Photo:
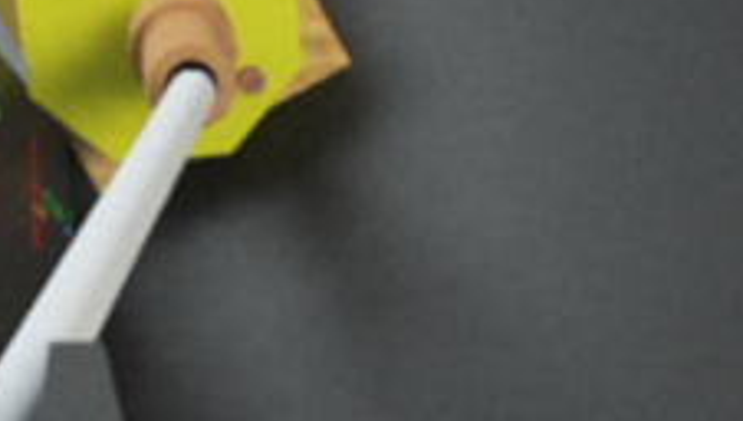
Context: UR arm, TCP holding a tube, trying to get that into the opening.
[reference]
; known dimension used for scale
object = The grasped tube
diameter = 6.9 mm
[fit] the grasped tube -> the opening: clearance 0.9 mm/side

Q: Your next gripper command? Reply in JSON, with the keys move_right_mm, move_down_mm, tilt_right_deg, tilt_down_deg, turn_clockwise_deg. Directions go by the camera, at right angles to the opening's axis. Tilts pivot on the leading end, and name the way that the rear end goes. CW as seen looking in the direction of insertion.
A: {"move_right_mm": -0.3, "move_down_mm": -0.8, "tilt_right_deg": 12, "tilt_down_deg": -2, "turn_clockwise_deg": 0}
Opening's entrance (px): (191, 86)
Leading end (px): (193, 93)
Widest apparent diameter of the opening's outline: 55 px
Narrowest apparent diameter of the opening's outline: 53 px
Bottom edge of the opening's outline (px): (190, 113)
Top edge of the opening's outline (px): (191, 59)
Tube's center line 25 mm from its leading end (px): (164, 143)
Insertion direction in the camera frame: [0.00, -0.18, 0.98]
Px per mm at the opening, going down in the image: 6.3

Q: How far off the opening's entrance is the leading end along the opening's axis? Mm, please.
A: Can't tell exactly when looking along the axis: probably 0 to 5 mm. A side view would settle it.
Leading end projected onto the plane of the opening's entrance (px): (192, 91)
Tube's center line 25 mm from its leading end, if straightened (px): (202, 139)
